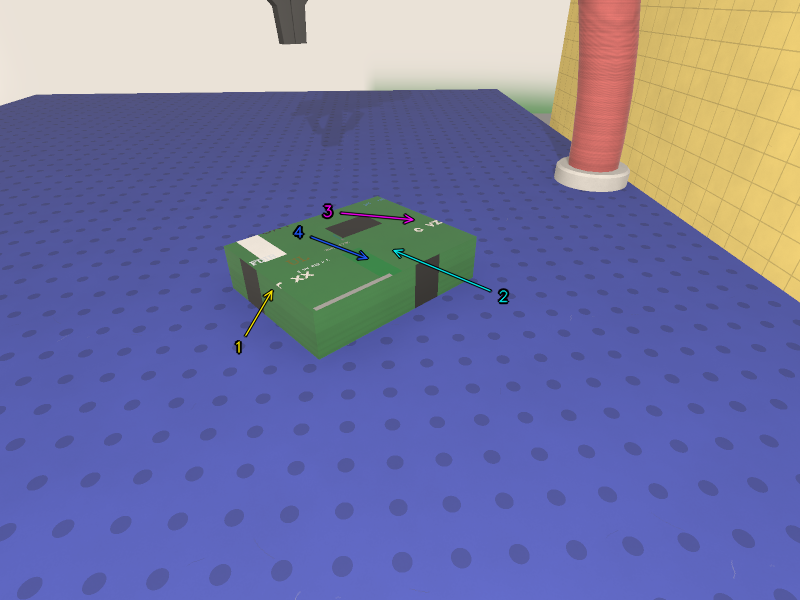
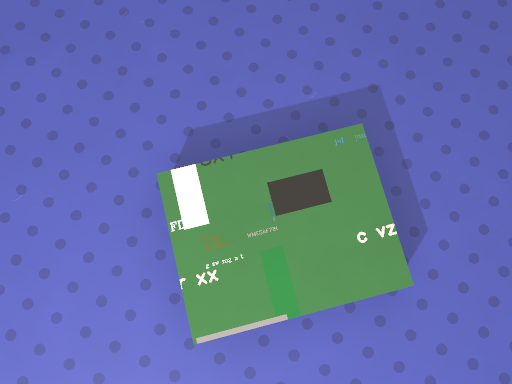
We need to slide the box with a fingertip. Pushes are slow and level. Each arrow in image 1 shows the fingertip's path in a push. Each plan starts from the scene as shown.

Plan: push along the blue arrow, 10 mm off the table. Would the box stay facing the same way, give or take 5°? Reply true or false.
false

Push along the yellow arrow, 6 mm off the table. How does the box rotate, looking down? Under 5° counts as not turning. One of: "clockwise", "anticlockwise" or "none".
clockwise

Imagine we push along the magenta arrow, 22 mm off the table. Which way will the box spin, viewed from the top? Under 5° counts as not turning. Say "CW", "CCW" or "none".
CW
